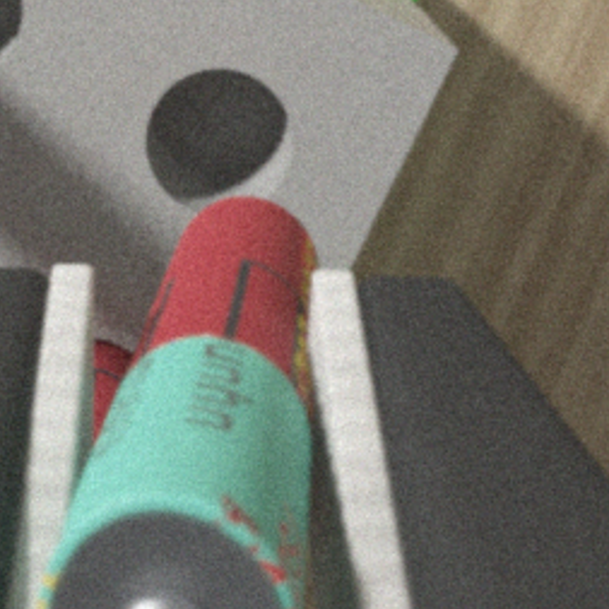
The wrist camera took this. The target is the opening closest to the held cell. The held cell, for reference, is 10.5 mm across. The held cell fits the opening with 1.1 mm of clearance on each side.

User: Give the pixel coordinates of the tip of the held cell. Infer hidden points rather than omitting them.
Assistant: (247, 268)

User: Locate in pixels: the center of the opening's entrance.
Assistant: (219, 141)

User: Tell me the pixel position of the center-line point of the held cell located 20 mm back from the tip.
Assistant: (221, 381)

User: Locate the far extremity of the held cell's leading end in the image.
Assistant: (255, 339)

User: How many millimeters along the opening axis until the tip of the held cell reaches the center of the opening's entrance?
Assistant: 17 mm

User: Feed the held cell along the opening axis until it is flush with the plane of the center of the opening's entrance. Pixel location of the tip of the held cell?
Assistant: (235, 187)

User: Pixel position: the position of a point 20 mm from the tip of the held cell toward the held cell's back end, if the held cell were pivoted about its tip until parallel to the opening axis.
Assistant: (266, 408)

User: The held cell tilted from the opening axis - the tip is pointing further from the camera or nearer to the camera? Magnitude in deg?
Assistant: 5 deg further

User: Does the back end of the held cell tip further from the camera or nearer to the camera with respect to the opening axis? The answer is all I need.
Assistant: Nearer

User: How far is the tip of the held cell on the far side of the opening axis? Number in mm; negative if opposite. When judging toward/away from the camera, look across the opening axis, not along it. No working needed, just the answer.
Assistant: +4

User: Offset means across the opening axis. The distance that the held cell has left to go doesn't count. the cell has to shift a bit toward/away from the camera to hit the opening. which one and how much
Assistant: toward, 4 mm

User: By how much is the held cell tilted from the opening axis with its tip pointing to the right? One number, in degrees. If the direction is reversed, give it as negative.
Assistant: +7

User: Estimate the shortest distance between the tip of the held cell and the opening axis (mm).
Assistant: 4
